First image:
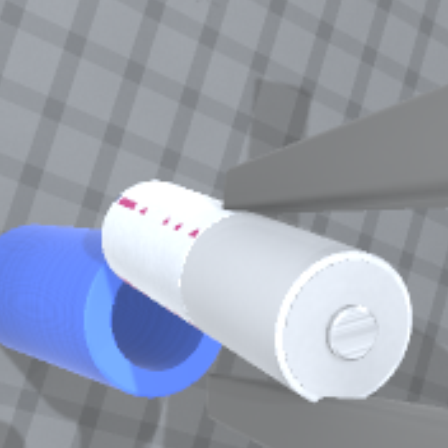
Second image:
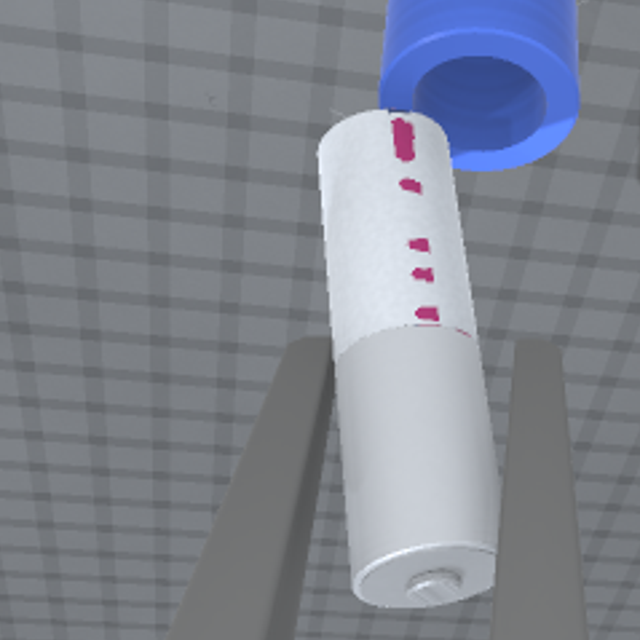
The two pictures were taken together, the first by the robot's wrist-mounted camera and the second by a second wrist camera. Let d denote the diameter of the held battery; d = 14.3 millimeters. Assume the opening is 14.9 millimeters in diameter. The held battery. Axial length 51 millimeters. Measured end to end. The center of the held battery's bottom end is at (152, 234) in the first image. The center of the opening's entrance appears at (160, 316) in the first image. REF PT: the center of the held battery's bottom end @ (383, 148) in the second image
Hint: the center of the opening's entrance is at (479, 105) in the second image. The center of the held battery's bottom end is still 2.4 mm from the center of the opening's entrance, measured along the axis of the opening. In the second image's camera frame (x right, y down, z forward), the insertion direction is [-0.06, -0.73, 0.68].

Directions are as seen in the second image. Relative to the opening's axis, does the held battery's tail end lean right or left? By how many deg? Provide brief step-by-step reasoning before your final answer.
Tip at (383, 148)
50 mm back along its center line: (433, 579)
If it were straight, that would be at (342, 565)
The difference has a component of 91.1 px right
At about 11.52 px/mm, that's 91.1 / 11.52 = 7.9 mm
Its tail end leans asin(7.9 / 50) = 9° that way, so its tip points left
Answer: Right, 9°
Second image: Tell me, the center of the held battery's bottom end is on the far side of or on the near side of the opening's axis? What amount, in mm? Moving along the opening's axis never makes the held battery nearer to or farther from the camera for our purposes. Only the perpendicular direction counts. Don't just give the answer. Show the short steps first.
The second image: tip at (383, 148), opening at (479, 105)
The first image: tip at (152, 234), opening at (160, 316)
Let g be the gap along the axis, d the offset away from the second image's camera, and s the offset to the right in the second image
s ≈ -10.2 mm
In the second image it looks 5.2 mm out along the axis: 0.7 g + 0.71 d + 0.03 s = 5.2
In the first image it looks -3.5 mm out along the axis: 0.48 g - 0.88 d = -3.5
Solving: g = 2.5 mm, d = 5.3 mm
Answer: Far side, 5.3 mm
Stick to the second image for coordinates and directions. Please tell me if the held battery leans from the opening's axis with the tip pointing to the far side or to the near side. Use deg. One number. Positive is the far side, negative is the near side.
-4
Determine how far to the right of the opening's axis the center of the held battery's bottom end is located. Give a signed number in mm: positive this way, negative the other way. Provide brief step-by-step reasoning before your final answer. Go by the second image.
Tip at (383, 148), opening at (479, 105)
Gap along the axis ≈ 2.4 mm
Pushed straight in, it lands at (384, 132)
Its miss has a component of 92.9 px left
Scale that way ≈ 9.07 px/mm
Offset = 92.9 / 9.07 = 10.2 mm
Answer: -10.2
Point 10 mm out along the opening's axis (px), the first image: (197, 324)
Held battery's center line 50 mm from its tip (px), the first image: (348, 330)
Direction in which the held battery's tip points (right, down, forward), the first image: [-0.41, -0.18, 0.89]
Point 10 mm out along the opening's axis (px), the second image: (477, 171)
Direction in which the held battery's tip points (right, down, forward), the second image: [-0.20, -0.78, 0.59]
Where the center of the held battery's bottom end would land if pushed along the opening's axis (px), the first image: (143, 233)
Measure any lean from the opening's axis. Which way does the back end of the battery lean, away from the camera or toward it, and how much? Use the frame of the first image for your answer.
Toward the camera, 5 degrees.
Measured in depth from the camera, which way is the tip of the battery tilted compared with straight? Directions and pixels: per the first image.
Away from the camera
